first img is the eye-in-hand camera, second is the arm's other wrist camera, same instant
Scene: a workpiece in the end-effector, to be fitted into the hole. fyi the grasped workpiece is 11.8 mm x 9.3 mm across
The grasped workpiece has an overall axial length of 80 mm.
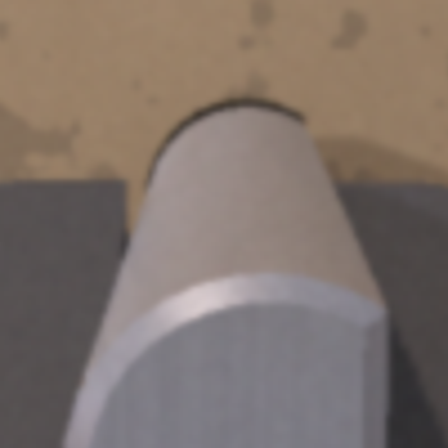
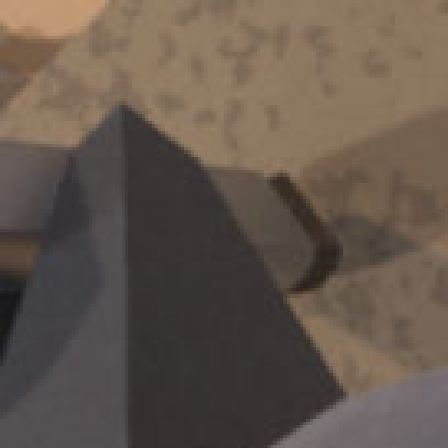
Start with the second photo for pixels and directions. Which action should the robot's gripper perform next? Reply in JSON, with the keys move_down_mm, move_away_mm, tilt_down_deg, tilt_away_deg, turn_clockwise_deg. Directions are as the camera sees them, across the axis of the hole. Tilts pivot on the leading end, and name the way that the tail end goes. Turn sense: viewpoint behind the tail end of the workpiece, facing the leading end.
{"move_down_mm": 0.0, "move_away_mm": 0.0, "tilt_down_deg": 0, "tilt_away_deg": 0, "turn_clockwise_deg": 0}

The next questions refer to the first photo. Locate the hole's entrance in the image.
[247, 199]

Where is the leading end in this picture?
[248, 207]

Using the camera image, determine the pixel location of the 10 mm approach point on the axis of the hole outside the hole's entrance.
[248, 216]

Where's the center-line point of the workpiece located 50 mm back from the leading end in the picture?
[257, 331]

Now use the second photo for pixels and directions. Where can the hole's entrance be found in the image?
[289, 233]

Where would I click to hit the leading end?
[268, 232]

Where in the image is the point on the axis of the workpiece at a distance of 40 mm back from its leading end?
[35, 214]

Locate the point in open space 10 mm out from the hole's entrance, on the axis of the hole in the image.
[241, 229]

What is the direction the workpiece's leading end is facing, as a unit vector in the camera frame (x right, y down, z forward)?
[0.54, 0.23, 0.81]

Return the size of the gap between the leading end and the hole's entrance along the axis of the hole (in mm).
4.5 mm

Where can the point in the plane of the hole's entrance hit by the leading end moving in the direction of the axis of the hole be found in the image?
[290, 233]

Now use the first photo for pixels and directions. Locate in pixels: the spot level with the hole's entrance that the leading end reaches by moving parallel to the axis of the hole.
[247, 200]

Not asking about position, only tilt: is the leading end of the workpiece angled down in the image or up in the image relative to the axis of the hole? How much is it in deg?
0 degrees
